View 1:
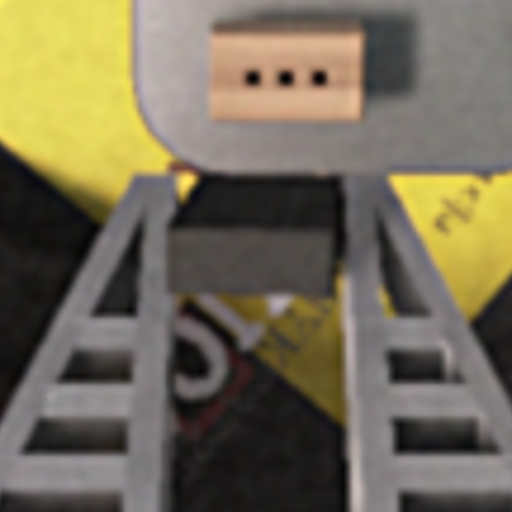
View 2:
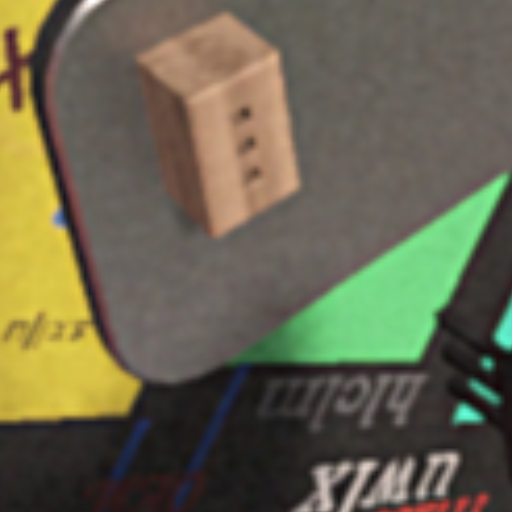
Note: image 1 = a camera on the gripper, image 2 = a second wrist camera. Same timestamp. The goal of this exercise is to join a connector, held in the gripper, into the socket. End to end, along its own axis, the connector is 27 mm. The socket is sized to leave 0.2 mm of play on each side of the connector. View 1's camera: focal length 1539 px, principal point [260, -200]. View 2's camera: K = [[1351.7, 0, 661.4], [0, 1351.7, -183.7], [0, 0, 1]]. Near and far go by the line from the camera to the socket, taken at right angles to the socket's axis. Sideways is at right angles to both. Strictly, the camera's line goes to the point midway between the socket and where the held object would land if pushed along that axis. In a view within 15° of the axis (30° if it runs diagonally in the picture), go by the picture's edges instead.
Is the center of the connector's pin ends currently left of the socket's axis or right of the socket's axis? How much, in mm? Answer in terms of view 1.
Left, 1.2 mm
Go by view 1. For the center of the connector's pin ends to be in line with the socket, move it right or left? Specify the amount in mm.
Right, 1.2 mm
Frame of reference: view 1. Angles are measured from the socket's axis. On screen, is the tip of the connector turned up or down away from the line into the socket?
down
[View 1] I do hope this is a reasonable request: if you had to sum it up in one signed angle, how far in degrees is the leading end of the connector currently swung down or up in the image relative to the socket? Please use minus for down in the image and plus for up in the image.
-3°
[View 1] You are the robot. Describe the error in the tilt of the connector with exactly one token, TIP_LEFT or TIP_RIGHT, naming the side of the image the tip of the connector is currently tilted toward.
TIP_RIGHT
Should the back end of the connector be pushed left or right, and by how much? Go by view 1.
Right, 5°
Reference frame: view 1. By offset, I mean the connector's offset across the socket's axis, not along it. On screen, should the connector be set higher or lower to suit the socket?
higher
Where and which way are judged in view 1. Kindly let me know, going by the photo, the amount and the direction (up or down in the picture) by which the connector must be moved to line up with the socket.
Up, 2.3 mm
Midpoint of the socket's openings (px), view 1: [287, 78]
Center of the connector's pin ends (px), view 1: [279, 179]
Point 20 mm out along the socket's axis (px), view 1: [290, 121]
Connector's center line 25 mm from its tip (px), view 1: [251, 257]
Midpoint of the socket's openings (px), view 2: [248, 148]
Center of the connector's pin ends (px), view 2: [445, 349]
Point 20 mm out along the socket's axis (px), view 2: [380, 263]
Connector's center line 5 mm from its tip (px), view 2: [490, 381]
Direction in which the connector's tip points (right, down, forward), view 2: [-0.76, -0.23, 0.61]
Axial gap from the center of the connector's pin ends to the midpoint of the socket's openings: 31.5 mm
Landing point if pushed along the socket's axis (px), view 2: [223, 150]
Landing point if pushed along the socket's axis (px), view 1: [275, 100]
